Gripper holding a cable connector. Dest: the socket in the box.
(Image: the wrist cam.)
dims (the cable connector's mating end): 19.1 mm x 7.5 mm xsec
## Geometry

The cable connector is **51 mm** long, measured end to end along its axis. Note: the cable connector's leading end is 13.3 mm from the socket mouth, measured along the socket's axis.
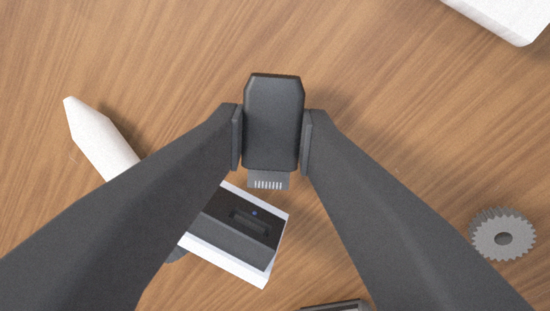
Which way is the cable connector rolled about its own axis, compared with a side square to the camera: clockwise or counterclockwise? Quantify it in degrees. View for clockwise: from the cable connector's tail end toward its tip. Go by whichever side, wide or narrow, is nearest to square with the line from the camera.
0 degrees
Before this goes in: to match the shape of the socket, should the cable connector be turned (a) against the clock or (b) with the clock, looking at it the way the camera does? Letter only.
b
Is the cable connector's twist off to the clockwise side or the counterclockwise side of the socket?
counterclockwise
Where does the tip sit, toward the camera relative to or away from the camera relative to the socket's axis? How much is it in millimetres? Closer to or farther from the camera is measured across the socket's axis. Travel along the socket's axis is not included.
away, 13.0 mm
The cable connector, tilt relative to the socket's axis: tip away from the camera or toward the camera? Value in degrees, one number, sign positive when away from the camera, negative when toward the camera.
0
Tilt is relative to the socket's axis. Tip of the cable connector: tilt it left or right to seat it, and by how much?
Left by 21°
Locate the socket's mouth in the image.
[250, 221]
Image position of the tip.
[268, 185]
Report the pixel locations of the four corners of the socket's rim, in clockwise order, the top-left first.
[234, 206], [271, 226], [267, 237], [228, 216]
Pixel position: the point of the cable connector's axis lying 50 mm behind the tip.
[275, 78]
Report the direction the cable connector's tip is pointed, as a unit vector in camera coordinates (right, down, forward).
[-0.07, 0.91, 0.41]
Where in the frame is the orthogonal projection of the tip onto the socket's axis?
[262, 200]
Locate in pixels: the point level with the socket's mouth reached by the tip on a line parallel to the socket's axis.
[257, 205]
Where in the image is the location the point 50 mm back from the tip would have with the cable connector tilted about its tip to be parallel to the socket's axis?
[318, 92]
